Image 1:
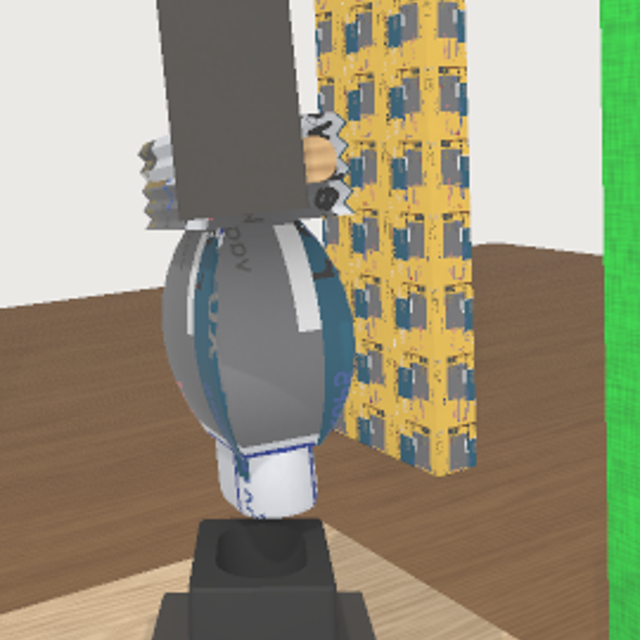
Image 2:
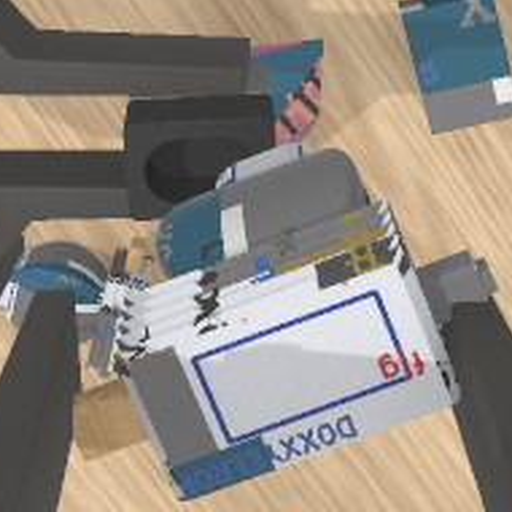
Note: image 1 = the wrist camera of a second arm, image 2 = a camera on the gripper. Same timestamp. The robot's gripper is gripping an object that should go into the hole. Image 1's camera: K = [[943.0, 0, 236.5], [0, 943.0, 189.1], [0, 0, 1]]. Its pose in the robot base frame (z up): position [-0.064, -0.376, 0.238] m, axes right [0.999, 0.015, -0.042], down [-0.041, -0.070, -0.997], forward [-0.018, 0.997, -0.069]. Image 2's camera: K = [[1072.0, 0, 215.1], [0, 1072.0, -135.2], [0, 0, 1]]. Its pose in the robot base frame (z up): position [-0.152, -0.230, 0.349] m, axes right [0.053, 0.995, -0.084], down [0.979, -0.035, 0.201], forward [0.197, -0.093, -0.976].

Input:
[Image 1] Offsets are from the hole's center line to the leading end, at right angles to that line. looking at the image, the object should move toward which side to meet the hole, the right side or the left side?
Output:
the left side

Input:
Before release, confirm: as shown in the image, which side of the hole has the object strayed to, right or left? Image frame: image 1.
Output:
Right

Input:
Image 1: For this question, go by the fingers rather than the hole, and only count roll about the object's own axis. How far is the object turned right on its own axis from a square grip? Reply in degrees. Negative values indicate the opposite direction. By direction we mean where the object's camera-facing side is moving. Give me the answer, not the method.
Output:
19.1

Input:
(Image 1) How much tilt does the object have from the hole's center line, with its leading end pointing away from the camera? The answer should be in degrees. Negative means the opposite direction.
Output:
0.4

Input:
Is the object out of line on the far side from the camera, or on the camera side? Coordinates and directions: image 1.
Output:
On the far side from the camera, 11.7 mm.

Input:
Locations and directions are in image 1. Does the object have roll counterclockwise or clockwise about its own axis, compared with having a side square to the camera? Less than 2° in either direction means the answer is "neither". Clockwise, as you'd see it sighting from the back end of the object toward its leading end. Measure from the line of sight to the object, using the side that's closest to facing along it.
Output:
counterclockwise

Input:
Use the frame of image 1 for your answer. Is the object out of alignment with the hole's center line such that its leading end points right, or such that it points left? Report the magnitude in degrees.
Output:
4.7° right

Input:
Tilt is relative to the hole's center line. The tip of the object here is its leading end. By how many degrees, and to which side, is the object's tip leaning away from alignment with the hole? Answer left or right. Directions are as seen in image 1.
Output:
4.7 degrees, right

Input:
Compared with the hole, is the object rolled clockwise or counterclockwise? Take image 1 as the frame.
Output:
counterclockwise
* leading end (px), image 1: (268, 497)
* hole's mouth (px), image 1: (261, 549)
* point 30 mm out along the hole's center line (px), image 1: (257, 327)
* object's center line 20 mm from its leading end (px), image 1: (254, 363)
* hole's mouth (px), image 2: (201, 170)
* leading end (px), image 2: (270, 183)
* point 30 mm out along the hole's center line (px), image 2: (198, 274)
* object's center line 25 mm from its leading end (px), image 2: (277, 257)
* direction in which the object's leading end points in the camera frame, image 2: [0.01, -0.14, 0.99]
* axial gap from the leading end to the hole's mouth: 3.3 mm
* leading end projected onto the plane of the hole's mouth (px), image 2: (269, 173)
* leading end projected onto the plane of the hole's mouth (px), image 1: (268, 520)
